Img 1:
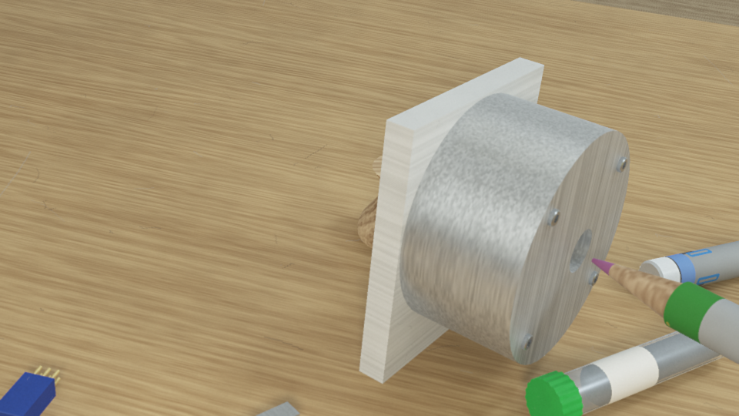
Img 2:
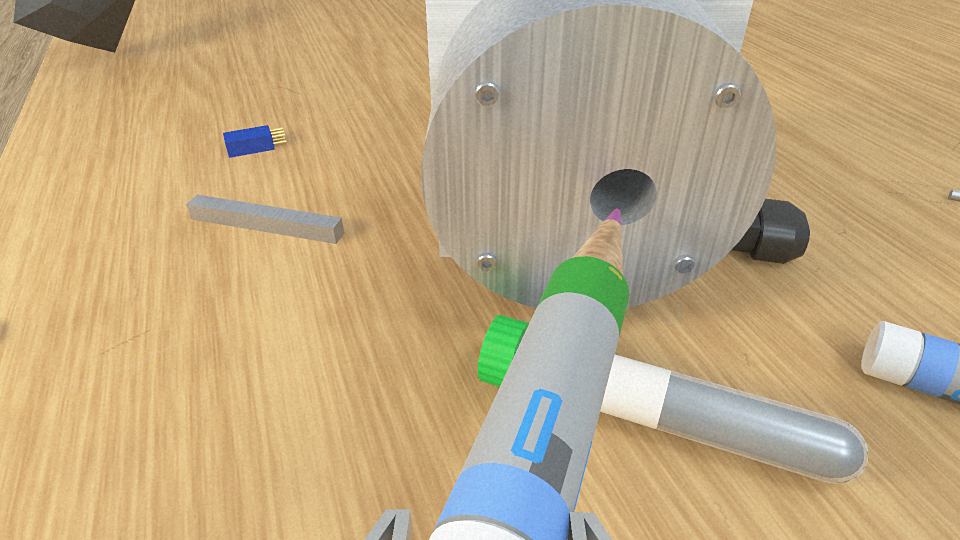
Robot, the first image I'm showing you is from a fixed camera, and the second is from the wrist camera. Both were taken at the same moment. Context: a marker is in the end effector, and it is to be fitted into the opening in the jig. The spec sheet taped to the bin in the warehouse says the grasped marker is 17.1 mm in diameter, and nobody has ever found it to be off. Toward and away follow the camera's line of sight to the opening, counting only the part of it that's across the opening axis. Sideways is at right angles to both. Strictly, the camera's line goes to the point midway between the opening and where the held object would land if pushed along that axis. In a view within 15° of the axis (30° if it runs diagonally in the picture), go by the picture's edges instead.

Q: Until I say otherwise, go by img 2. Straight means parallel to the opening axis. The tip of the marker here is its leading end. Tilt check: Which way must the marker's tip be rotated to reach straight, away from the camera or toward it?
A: The tip must be rotated 12.2° toward the camera.

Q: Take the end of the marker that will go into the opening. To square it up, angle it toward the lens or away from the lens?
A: Toward the lens

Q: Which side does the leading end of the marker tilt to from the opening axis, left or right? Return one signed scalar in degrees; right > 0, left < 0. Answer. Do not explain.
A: 14.7

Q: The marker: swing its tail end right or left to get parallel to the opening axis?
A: Right
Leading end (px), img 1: [593, 260]
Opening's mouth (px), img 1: [580, 250]
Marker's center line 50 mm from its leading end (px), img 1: [707, 318]
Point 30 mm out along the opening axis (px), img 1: [656, 281]
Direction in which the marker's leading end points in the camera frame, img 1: [-0.58, -0.35, 0.74]
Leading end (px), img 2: [617, 211]
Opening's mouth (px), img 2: [623, 198]
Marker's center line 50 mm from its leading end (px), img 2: [578, 320]
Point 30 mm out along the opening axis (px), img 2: [643, 267]
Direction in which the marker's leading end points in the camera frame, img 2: [0.32, -0.50, 0.80]
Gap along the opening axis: 0.63 cm
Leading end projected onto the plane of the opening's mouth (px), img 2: [613, 198]
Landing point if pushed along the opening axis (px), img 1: [577, 253]
